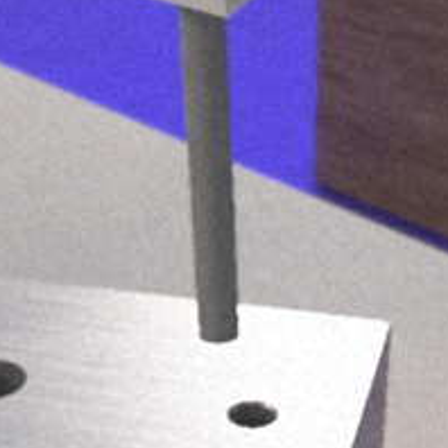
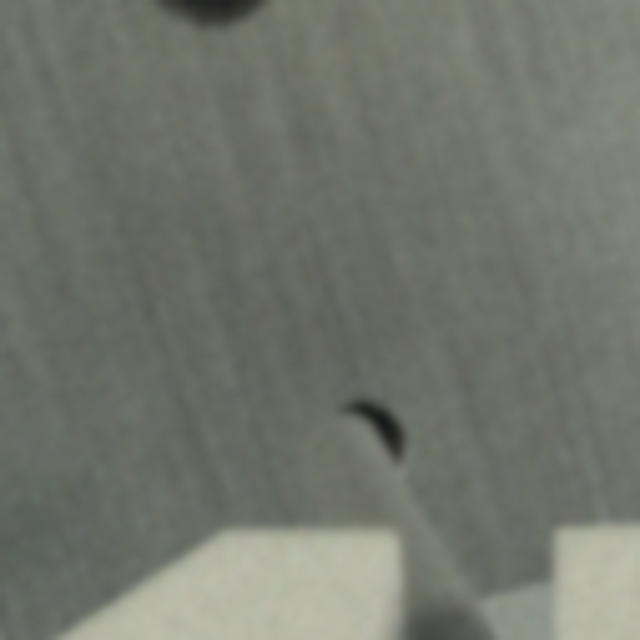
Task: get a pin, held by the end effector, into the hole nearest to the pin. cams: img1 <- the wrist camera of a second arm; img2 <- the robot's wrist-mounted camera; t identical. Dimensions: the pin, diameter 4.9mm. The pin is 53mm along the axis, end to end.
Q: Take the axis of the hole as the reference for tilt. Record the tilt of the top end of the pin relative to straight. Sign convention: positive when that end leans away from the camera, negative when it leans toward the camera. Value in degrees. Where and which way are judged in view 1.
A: 8°
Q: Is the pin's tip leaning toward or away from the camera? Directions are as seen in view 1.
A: It's leaning toward the camera.
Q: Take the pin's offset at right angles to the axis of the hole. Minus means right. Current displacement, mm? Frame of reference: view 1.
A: 3.8 mm
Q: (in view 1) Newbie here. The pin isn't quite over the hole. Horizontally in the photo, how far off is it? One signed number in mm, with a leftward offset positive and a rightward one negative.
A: +3.8 mm
